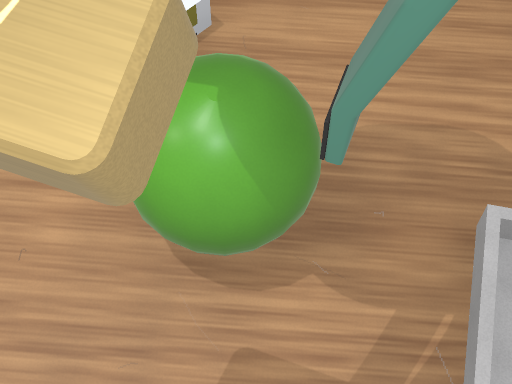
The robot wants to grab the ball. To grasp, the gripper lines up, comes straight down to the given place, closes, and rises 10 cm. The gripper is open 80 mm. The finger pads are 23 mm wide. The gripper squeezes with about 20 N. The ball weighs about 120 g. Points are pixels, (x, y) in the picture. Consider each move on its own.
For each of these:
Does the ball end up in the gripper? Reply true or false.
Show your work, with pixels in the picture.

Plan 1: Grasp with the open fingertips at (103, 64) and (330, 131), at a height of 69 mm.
Way in: clear.
The fingers overlap it by 3 mm from their tips.
They meet a corner or a slope.
That's too steep for friction to hold.
Answer: false

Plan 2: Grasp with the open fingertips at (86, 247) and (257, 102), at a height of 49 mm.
Way in: a finger hits the ball at (265, 76).
Answer: false
